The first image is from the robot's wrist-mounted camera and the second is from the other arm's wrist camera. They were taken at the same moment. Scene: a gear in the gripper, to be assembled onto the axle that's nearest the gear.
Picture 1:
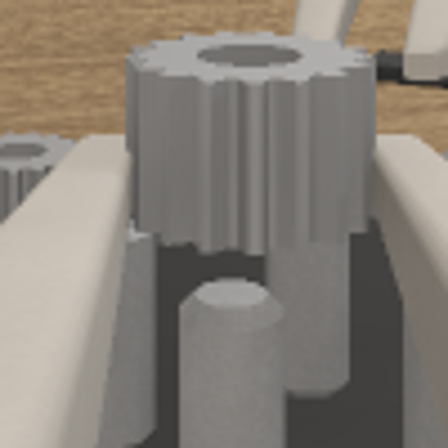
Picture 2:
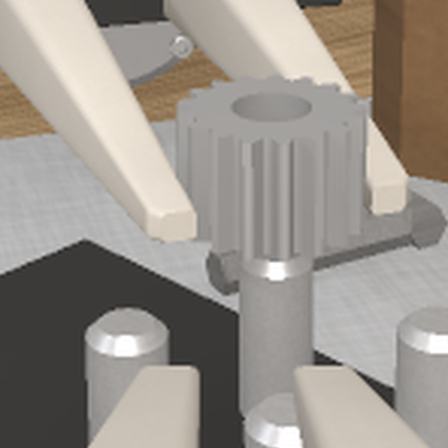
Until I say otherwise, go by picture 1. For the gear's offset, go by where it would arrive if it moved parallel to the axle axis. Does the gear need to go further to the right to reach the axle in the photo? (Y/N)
N
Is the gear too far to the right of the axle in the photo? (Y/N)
Y
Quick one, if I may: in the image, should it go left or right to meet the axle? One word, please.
left
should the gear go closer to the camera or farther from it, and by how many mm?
closer to the camera, 3.9 mm
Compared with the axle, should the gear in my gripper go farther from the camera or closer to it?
It should go closer to the camera.
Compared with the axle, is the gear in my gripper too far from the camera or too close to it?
It's too far from the camera.
